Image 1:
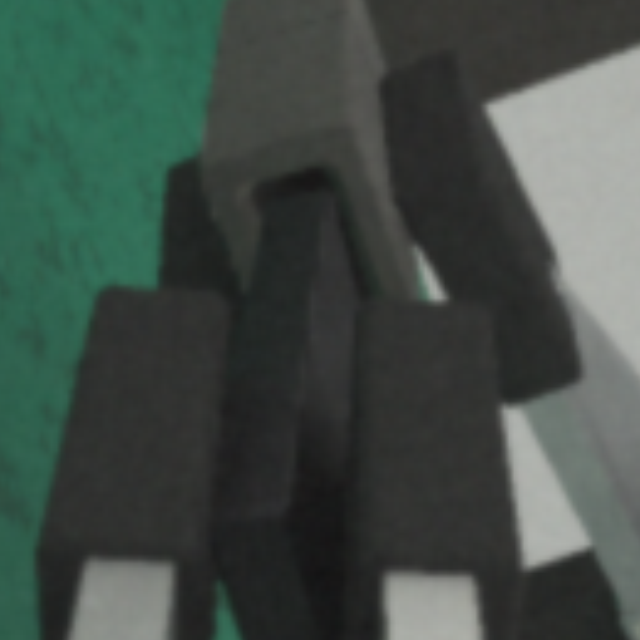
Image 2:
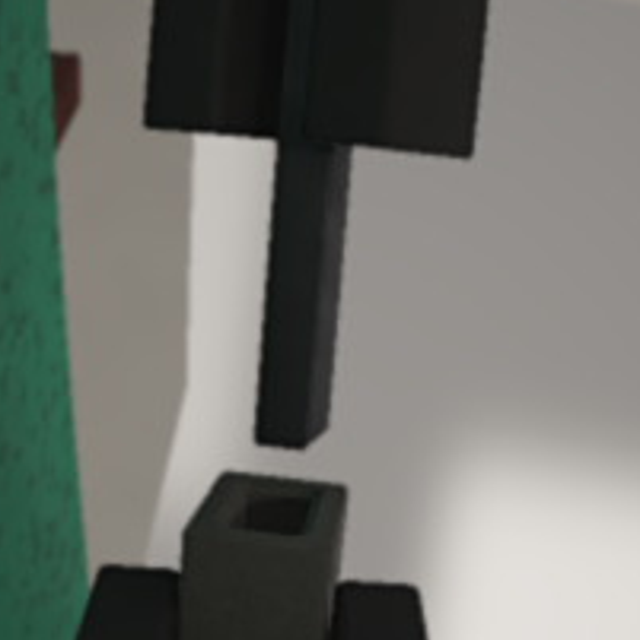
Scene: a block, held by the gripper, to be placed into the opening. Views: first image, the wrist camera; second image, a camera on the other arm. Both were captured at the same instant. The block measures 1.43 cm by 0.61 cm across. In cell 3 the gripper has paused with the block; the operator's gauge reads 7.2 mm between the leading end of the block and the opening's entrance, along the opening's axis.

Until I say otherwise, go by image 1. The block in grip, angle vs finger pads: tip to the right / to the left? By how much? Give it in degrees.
3 deg right
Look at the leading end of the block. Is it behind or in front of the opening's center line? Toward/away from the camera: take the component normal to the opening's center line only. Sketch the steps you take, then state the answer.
Image 1: tip at [316, 262], opening at [311, 251]
Image 2: tip at [292, 439], opening at [272, 505]
Let g be the gap along the axis, d the offset away from image 1's camera, and s the offset to the right in image 1
s ≈ 0.4 mm
In image 1 it looks 1.0 mm out along the axis: 0.47 g + 0.88 d = 1.0
In image 2 it looks 7.5 mm out along the axis: 0.95 g - 0.28 d - 0.13 s = 7.5
Solving: g = 7.2 mm, d = -2.7 mm
=> in front
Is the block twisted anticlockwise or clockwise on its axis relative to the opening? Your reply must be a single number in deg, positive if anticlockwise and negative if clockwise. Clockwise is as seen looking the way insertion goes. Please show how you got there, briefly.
Across its tip, its midline runs from [289, 267] to [343, 256]
Matched to the opening, that would run from [289, 269] to [342, 254]
So it's rolled about 4° clockwise
=> -4
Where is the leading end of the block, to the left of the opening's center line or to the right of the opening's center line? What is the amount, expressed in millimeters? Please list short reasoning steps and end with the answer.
Tip at [316, 262], opening at [311, 251]
Gap along the axis ≈ 7.2 mm
Pushed straight in, it lands at [316, 226]
Its miss has a component of 4.4 px to the right
Scale that way ≈ 10.39 px/mm
Offset = 4.4 / 10.39 = 0.4 mm
=> 0.4 mm right
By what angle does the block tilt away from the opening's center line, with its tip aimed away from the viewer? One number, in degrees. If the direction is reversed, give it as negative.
4
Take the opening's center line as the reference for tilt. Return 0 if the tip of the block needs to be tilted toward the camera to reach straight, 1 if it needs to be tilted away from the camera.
0
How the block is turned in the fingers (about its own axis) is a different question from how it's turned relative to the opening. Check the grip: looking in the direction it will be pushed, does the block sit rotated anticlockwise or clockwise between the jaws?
It sits rotated anticlockwise between the jaws.
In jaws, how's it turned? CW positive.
-17°
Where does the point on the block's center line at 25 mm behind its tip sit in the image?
[299, 389]
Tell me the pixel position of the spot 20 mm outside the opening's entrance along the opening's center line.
[309, 360]
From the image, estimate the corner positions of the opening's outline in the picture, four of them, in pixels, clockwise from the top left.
[246, 192], [324, 169], [375, 308], [300, 330]
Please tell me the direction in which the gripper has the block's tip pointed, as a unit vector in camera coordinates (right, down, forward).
[0.05, -0.40, 0.92]
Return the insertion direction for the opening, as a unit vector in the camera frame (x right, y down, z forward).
[0.01, -0.47, 0.88]
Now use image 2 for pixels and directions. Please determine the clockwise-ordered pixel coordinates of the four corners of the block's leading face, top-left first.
[256, 446], [281, 429], [324, 433], [304, 451]
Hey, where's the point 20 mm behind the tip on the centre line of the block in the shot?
[306, 260]
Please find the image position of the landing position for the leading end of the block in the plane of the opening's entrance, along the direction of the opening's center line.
[286, 500]
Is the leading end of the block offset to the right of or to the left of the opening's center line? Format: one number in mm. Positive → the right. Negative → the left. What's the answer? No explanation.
1.6
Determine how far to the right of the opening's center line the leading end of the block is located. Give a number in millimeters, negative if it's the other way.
1.6
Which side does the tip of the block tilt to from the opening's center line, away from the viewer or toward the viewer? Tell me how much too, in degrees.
5 deg toward
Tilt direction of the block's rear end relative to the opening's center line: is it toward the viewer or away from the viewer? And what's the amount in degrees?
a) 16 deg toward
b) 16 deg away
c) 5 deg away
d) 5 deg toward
c
